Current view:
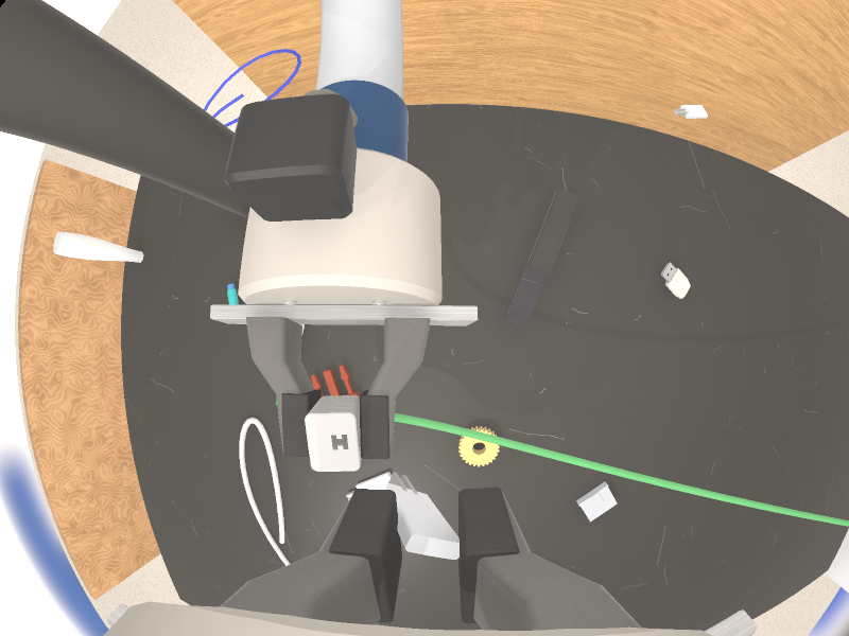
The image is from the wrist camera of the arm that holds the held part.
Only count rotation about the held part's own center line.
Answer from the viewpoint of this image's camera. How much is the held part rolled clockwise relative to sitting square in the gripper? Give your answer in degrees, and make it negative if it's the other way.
26
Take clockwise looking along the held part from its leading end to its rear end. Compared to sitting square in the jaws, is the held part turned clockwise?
no
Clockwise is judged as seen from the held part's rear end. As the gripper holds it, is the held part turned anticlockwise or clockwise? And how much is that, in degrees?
26° clockwise
